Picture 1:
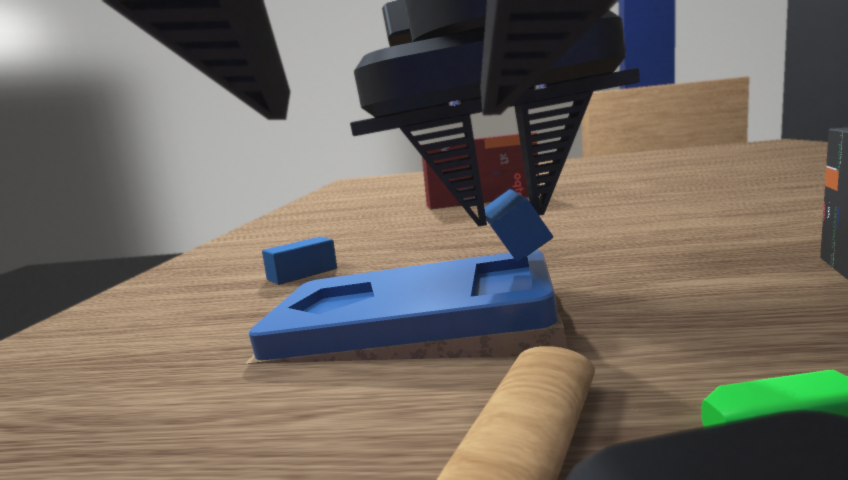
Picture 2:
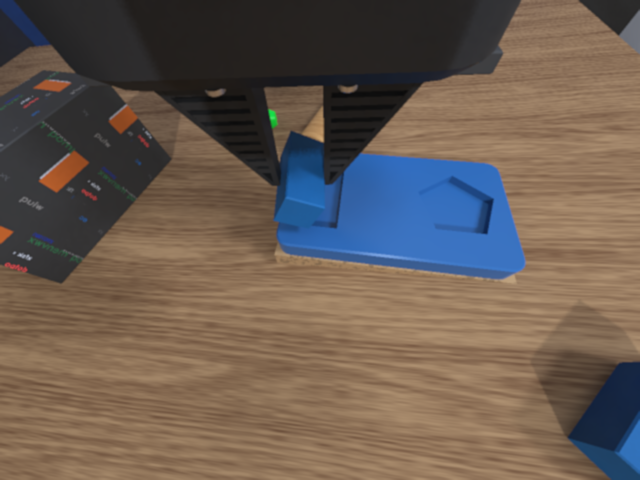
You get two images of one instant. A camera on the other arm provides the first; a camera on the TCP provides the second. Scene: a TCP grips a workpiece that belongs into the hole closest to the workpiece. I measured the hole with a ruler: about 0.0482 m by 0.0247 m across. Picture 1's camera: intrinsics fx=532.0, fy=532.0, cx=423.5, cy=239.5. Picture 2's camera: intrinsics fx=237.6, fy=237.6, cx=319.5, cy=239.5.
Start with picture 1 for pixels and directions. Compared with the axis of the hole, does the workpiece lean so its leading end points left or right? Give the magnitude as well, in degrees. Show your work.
Leading end at [526, 241]
20 mm back along its center line: [501, 205]
If it were straight, that would be at [520, 197]
The difference has a component of 19.9 px left
At about 2.29 px/mm, that's 19.9 / 2.29 = 8.7 mm
Its rear end leans asin(8.7 / 20) = 26° that way, so its leading end points right
Answer: Right, 26°
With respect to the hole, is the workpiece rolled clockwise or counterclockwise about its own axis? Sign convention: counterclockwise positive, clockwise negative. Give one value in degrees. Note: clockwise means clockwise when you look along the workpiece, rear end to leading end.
+9
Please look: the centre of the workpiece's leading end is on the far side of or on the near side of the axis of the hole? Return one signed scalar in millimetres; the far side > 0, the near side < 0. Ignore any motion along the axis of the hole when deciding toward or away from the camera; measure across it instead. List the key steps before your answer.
Picture 1: leading end at [526, 241], hole at [501, 274]
Picture 2: leading end at [293, 192], hole at [320, 191]
Let g be the gap along the axis, d the offset away from picture 1's camera, and s the offset to the right in picture 1
s ≈ 13.1 mm
In picture 1 it looks 13.3 mm out along the axis: 0.96 g + 0.29 d - 0.01 s = 13.3
In picture 2 it looks 0.5 mm out along the axis: 0.65 g - 0.75 d + 0.11 s = 0.5
Solving: g = 10.8 mm, d = 10.6 mm
Answer: +10.6
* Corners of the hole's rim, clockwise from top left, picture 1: [476, 263], [527, 256], [533, 288], [470, 296]
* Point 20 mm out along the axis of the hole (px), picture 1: [494, 230]
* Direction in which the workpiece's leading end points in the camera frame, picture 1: [0.59, 0.79, 0.15]
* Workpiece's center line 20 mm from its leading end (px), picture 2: [307, 166]
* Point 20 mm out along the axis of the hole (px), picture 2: [319, 166]
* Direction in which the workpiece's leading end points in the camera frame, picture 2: [-0.41, 0.42, 0.81]
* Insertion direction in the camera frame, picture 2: [0.03, 0.48, 0.88]
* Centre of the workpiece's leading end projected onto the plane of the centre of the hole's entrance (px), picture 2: [295, 204]
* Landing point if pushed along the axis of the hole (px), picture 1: [530, 264]
